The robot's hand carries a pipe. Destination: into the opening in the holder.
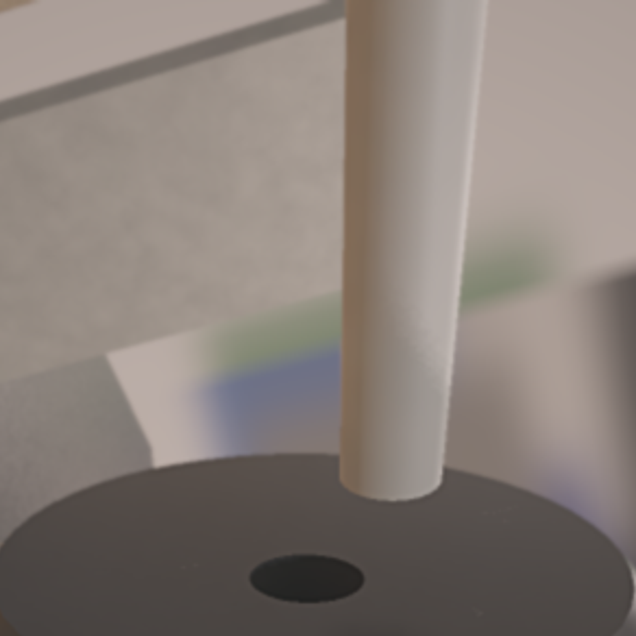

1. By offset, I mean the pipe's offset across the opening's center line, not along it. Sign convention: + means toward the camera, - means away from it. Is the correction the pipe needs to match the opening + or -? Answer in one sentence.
The correction is +.

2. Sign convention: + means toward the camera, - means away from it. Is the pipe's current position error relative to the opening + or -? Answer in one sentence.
The error is -.

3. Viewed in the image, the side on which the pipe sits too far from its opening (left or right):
Right

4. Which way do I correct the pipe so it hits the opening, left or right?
left

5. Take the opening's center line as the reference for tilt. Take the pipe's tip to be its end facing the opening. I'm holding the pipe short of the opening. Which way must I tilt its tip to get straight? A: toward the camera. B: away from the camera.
A
